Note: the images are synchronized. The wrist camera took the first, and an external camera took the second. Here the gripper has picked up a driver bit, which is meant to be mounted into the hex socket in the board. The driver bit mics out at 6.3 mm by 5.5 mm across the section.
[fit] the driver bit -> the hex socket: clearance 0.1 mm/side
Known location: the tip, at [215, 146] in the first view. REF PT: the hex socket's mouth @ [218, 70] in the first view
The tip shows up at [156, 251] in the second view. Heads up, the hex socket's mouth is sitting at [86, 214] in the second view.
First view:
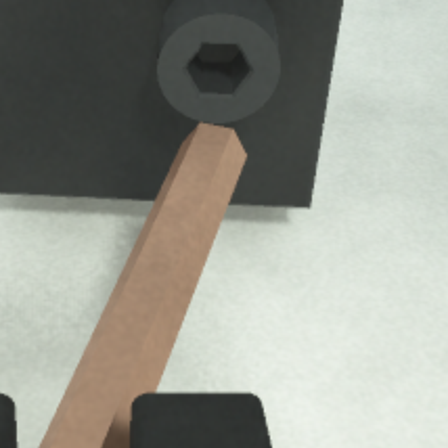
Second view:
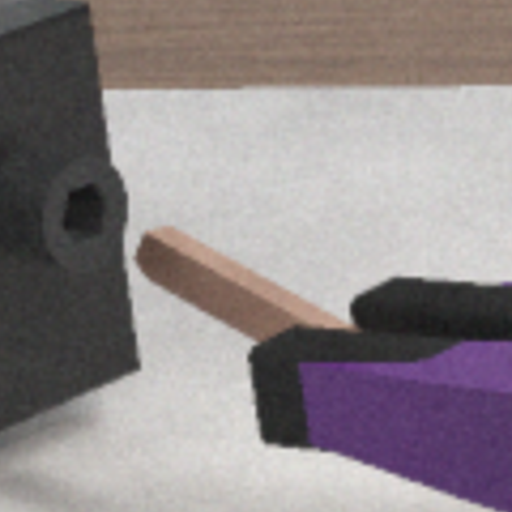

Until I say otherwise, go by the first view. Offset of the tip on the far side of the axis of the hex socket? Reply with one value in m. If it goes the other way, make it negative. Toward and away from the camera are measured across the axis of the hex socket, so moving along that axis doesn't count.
0.0026
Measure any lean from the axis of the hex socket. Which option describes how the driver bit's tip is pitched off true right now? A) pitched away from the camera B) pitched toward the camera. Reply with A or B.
B
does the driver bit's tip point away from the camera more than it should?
no
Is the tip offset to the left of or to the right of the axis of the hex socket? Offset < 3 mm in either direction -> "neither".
neither
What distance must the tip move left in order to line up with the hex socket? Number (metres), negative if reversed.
-0.0004
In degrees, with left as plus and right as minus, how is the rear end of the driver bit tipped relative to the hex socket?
+15°
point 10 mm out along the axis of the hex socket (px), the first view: [218, 120]
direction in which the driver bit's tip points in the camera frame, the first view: [0.35, -0.64, 0.68]
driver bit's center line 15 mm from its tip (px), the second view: [230, 293]
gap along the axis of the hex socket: 0.0105 m
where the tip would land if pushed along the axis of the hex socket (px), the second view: [88, 238]
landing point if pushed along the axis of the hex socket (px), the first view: [215, 93]
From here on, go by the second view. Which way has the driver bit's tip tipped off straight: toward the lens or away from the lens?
Away from the lens, by 11°.
